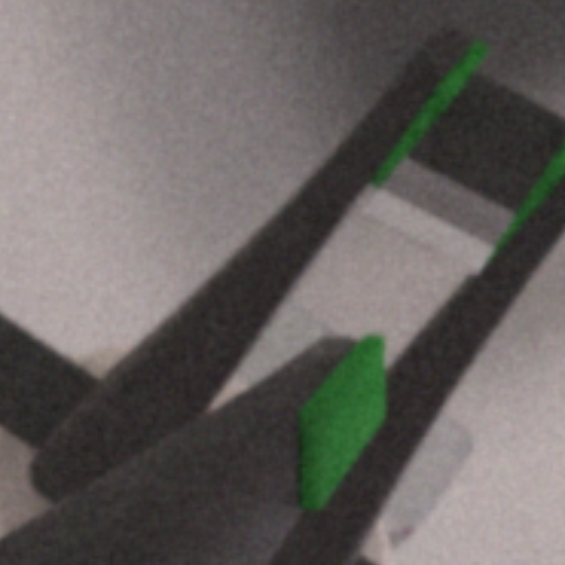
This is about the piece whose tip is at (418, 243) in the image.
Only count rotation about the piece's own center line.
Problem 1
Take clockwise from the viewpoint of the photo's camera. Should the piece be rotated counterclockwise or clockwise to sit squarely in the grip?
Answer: Clockwise
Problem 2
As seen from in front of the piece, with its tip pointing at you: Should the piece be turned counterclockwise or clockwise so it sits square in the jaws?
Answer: Clockwise
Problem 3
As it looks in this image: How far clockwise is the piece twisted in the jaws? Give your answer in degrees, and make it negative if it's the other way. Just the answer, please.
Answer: -13
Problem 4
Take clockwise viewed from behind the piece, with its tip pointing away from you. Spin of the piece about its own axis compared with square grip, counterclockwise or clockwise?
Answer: Clockwise
